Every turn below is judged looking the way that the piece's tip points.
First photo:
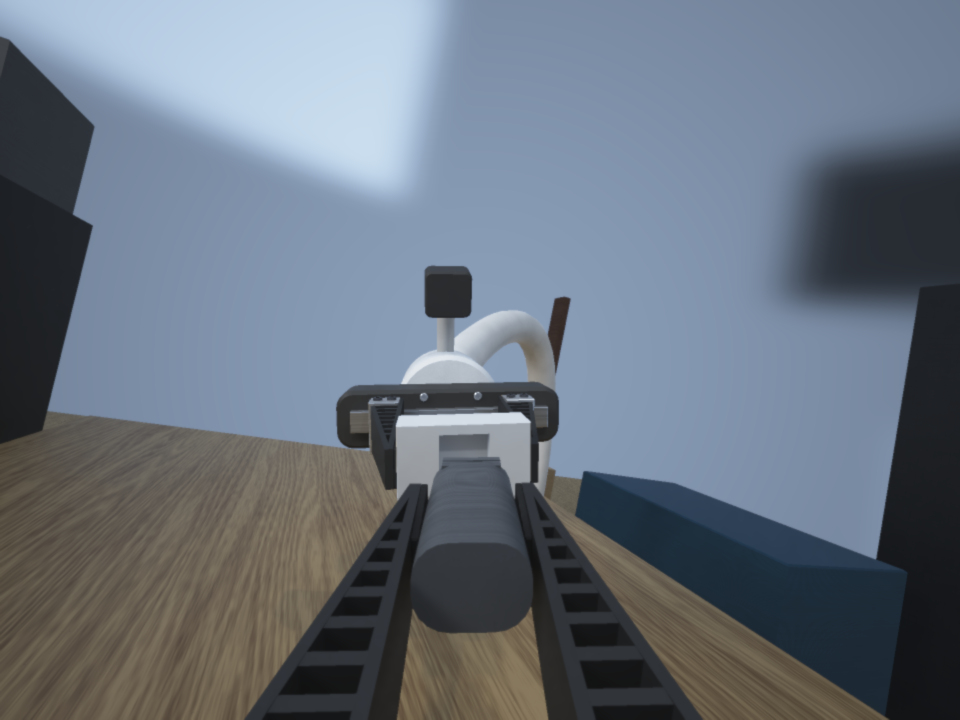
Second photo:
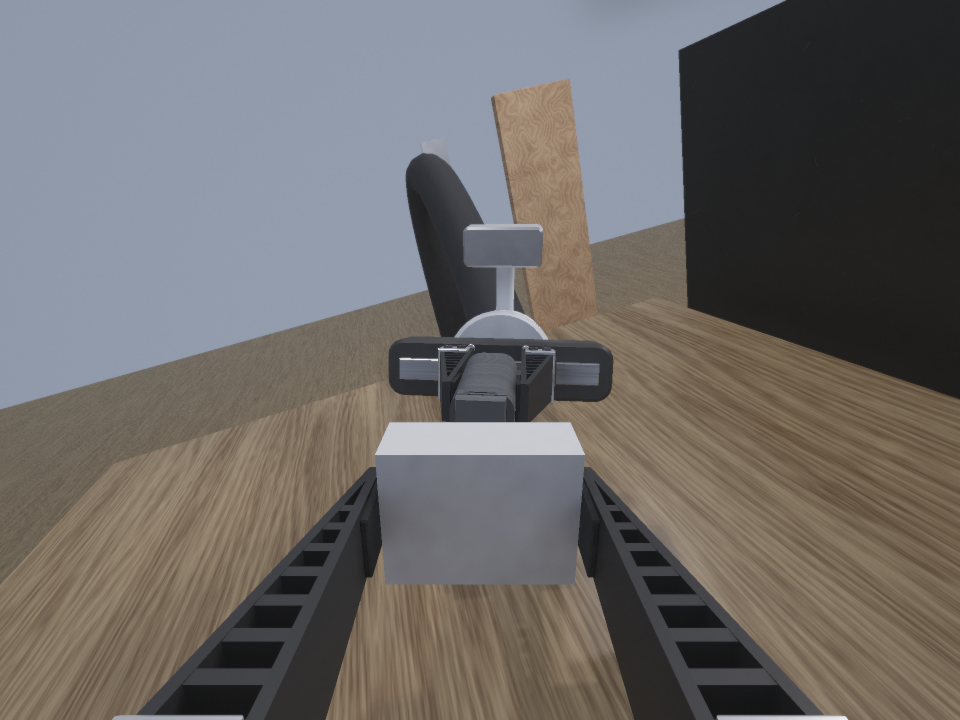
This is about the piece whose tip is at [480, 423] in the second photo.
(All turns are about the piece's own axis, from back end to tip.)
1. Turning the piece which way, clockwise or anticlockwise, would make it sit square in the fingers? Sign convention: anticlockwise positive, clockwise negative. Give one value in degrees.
0.0
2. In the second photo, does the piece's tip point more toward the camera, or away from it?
toward
